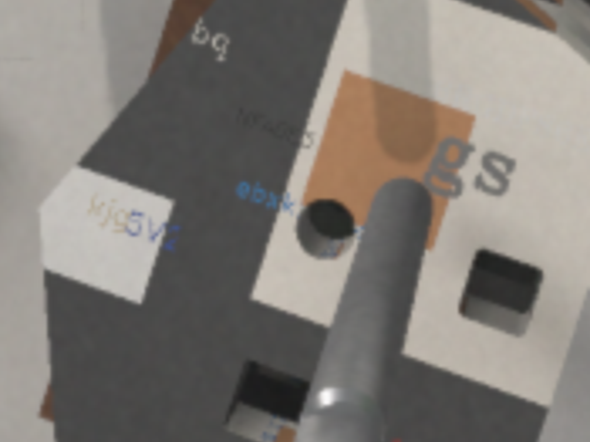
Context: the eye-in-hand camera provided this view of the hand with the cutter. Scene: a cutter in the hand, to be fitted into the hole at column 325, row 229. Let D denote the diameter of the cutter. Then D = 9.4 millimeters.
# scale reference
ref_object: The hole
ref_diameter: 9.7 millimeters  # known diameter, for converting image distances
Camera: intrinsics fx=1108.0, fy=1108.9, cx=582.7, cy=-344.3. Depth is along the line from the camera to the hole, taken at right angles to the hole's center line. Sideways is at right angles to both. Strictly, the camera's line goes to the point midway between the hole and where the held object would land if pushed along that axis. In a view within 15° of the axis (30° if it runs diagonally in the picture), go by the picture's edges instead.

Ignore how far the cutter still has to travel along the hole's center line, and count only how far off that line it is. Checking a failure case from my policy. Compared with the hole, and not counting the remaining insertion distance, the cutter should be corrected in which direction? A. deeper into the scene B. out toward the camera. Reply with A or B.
A
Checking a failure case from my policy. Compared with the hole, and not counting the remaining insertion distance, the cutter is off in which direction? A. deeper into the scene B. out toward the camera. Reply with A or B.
B
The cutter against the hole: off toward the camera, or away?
toward the camera
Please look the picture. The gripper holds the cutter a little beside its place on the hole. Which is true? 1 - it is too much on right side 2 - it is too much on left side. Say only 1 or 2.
1
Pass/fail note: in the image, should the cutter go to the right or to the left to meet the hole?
To the left
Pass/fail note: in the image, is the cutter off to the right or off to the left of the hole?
Off to the right
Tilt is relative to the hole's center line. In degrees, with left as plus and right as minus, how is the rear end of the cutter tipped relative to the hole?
-5°
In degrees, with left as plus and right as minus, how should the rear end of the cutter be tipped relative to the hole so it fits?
+5°
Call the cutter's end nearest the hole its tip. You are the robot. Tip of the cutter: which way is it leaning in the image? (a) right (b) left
b
